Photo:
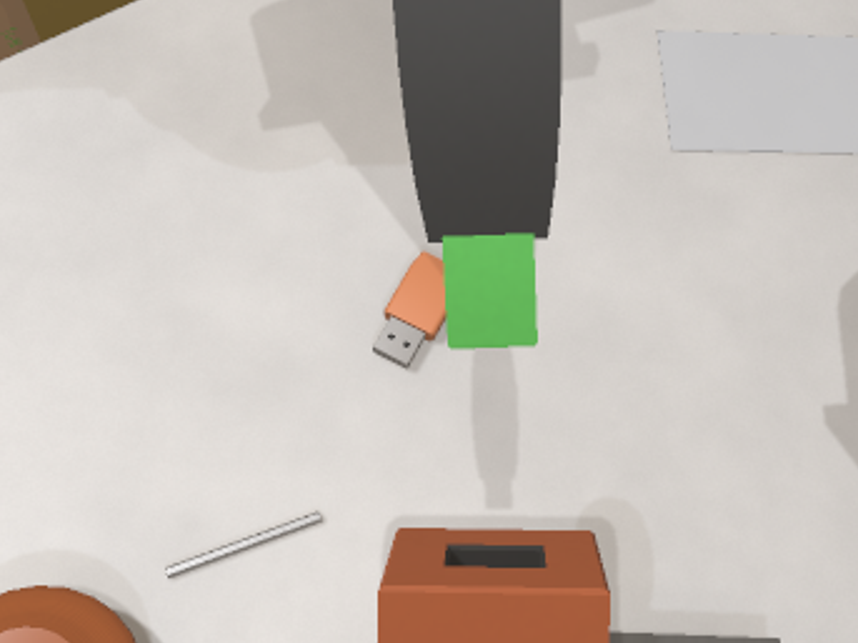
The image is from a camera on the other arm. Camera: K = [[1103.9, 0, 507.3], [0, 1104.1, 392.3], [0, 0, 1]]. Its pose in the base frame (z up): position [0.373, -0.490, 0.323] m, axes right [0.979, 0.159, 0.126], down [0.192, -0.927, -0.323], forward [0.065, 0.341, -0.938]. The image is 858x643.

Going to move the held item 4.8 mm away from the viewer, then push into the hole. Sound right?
No. Tilt the held item's back end 3° to the right, pivoting on its tip. Then make that move, and guide it straight in.
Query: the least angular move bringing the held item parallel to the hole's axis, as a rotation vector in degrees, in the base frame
[-1, 2, -3]
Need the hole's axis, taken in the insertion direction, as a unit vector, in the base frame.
[0.18, -0.85, -0.49]
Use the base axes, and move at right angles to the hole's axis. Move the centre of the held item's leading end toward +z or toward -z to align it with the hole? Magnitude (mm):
-z, 4.1 mm
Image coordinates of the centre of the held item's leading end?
(493, 343)
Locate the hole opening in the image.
(495, 555)
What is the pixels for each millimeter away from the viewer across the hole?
3.8
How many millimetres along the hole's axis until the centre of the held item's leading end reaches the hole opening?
19.2 mm
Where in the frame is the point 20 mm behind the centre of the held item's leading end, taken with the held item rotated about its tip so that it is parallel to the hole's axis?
(497, 80)
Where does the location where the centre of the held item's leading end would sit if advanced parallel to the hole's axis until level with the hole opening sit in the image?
(489, 575)
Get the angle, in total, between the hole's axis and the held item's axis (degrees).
4°
